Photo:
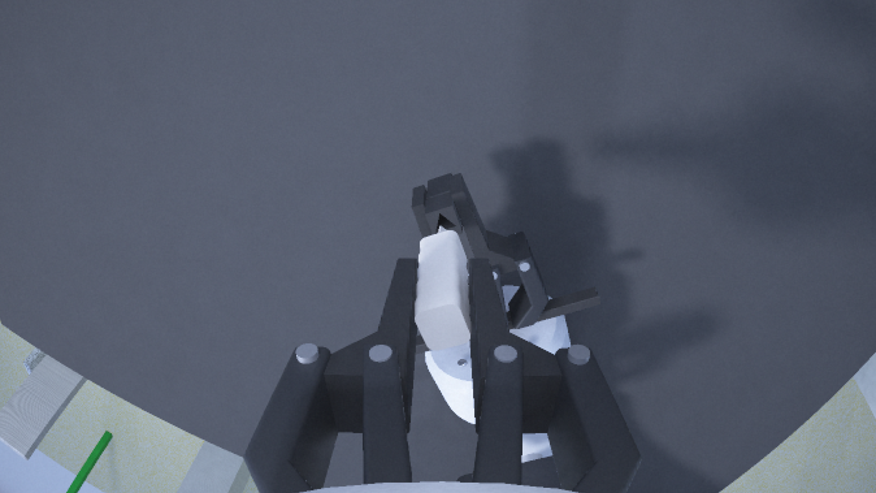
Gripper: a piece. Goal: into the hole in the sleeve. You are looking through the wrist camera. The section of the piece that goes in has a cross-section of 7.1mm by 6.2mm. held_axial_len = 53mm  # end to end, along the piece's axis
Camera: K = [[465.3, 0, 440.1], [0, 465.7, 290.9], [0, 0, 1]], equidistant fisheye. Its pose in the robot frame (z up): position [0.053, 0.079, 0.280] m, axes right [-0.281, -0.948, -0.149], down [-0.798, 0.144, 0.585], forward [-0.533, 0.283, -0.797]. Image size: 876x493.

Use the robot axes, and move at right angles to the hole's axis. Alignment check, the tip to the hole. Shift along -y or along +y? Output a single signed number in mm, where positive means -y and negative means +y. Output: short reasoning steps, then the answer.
Move right ≈ 0.0 mm, along [-0.28, -0.95, -0.14]
Move farther from the camera ≈ 7.5 mm, along [-0.96, 0.28, 0.04]
y: 0.0 × -0.95 + 7.5 × 0.28 = 2.1 mm
Answer: -2.1
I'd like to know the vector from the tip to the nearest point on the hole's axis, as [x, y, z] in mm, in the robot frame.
[-7.2, 2.1, 0.3]
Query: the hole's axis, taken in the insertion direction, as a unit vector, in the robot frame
[0.00, 0.14, -0.99]
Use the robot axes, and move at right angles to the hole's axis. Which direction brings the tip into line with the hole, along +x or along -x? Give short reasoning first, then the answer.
Move right ≈ 0.0 mm, along [-0.28, -0.95, -0.14]
Move farther from the camera ≈ 7.5 mm, along [-0.96, 0.28, 0.04]
x: 0.0 × -0.28 + 7.5 × -0.96 = -7.2 mm
Answer: -x
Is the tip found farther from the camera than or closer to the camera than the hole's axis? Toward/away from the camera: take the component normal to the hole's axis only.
Closer
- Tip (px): (443, 232)
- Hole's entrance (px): (443, 223)
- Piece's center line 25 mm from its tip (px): (443, 270)
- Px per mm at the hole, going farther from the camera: 2.3
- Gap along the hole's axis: 22.9 mm
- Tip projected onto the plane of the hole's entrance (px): (444, 206)
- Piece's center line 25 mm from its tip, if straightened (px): (443, 270)
